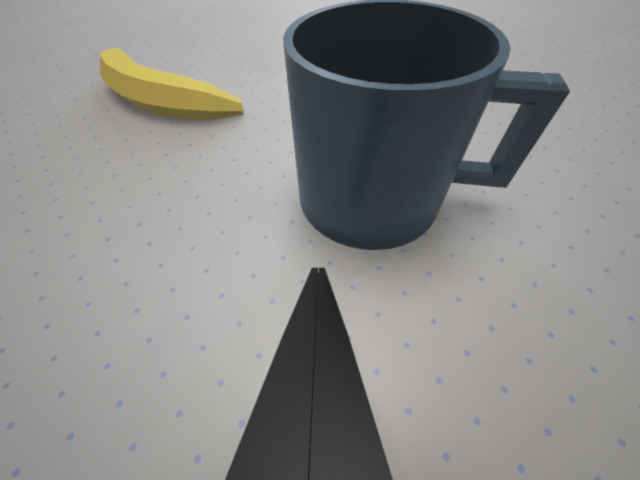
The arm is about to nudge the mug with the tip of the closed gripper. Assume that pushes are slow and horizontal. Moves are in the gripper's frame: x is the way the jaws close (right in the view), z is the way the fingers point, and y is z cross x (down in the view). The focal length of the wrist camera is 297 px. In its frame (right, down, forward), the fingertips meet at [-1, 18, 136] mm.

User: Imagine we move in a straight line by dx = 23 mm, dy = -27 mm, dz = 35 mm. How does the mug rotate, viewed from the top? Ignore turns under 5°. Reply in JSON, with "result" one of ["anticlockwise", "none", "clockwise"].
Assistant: {"result": "none"}
